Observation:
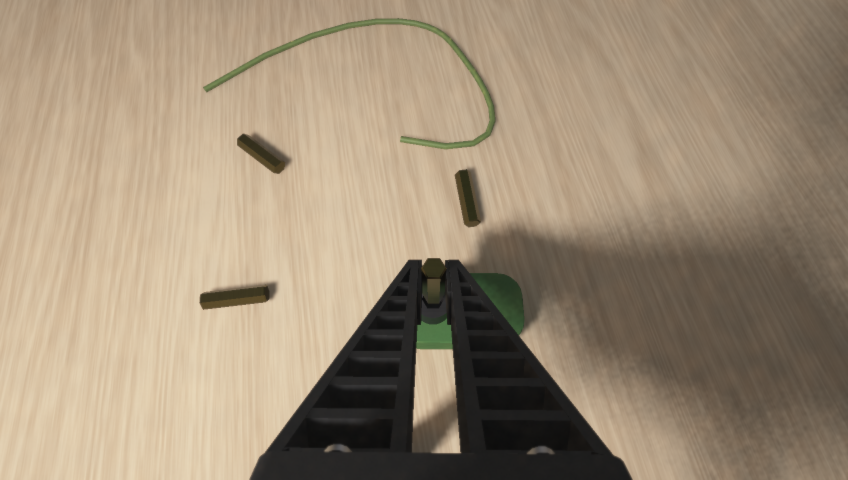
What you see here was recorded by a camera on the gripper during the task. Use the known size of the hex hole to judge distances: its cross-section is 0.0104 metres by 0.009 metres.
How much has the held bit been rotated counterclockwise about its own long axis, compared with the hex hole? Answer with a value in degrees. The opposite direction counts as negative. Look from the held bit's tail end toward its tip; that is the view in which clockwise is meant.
0
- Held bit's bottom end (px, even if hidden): x=433, y=294
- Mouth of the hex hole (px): x=433, y=298
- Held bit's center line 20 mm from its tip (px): x=433, y=279
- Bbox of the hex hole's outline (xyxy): [422, 289, 443, 308]
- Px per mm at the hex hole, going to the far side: 2.1
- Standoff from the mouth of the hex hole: 6.7 mm
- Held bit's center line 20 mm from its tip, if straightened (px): x=433, y=279
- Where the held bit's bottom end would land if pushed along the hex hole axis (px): x=433, y=298
